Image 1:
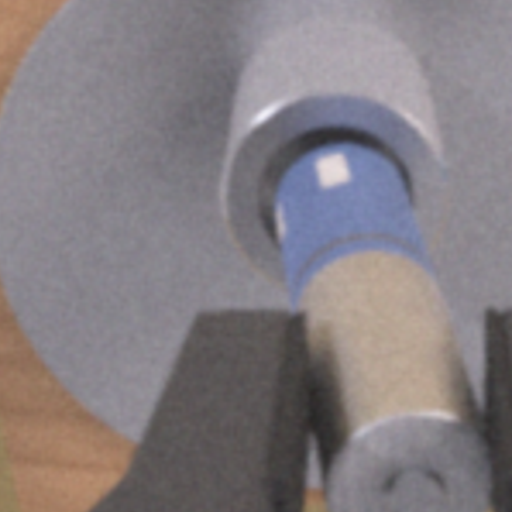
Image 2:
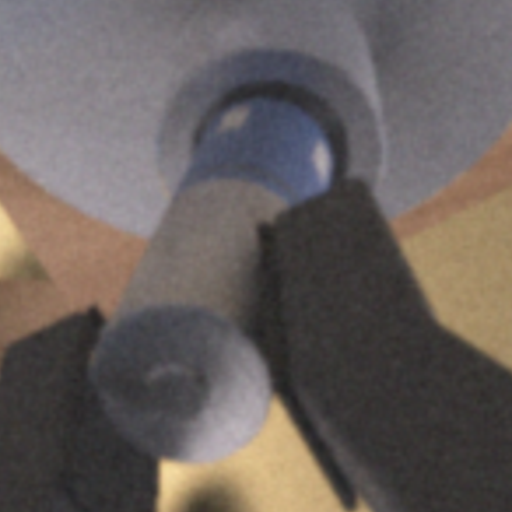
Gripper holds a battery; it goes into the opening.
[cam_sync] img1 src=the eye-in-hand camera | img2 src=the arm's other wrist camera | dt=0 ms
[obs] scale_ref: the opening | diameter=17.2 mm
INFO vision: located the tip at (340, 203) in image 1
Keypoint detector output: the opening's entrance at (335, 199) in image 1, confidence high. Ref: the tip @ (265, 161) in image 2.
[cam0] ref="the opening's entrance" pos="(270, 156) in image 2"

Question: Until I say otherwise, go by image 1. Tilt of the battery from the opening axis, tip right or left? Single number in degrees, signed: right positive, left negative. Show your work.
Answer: Tip at (340, 203)
50 mm back along its center line: (412, 488)
If it were straight, that would be at (349, 455)
The difference has a component of 63.3 px right
At about 12.68 px/mm, that's 63.3 / 12.68 = 5.0 mm
Its tail end leans asin(5.0 / 50) = 6° that way, so its tip points left
=> -6

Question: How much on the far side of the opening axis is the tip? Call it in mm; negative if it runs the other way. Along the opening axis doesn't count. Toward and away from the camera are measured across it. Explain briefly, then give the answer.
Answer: Image 1: tip at (340, 203), opening at (335, 199)
Image 2: tip at (265, 161), opening at (270, 156)
Let g be the gap along the axis, d the offset away from image 1's camera, and s the offset to the right in image 1
s ≈ 0.6 mm
In image 1 it looks 0.4 mm out along the axis: 0.39 g + 0.92 d = 0.4
In image 2 it looks 0.5 mm out along the axis: 0.36 g - 0.82 d + 0.44 s = 0.5
Solving: g = 0.8 mm, d = 0.1 mm
=> +0.1
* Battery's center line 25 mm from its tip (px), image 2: (229, 255)
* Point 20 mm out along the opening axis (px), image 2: (268, 232)
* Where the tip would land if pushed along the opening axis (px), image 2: (265, 158)
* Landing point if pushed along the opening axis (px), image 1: (340, 200)

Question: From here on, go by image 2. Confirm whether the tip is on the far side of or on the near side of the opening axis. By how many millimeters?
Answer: 0.2 mm to the far side

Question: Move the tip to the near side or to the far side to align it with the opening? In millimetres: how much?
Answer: 0.2 mm to the near side
